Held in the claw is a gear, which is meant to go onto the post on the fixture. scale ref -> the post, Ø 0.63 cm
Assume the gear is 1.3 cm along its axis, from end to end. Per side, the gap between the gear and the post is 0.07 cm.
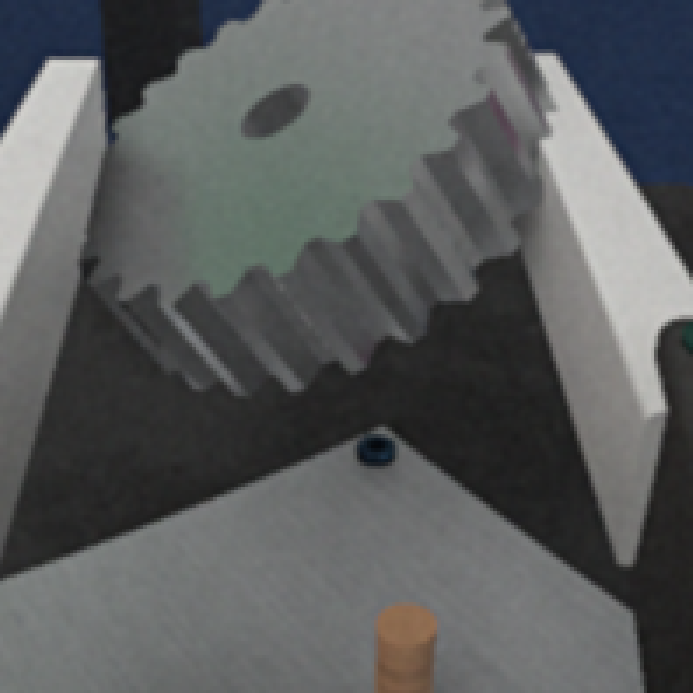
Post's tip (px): [406, 624]
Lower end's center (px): [338, 202]
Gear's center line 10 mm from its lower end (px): [289, 132]
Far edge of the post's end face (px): [406, 603]
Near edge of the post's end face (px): [407, 646]
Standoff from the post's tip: 38.5 mm
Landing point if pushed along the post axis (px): [342, 494]

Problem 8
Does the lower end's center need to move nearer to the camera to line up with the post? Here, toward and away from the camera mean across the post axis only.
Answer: Yes

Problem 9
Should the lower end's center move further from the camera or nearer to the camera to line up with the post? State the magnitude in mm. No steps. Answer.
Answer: 21.5 mm nearer

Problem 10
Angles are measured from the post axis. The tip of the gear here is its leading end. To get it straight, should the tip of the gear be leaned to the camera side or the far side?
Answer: Lean it 13° to the camera side.

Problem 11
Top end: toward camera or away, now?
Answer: toward

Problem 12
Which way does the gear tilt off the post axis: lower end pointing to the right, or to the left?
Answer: Right

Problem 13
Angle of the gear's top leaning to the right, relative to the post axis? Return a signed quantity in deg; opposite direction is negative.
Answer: -27
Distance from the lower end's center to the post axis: 22.6 mm
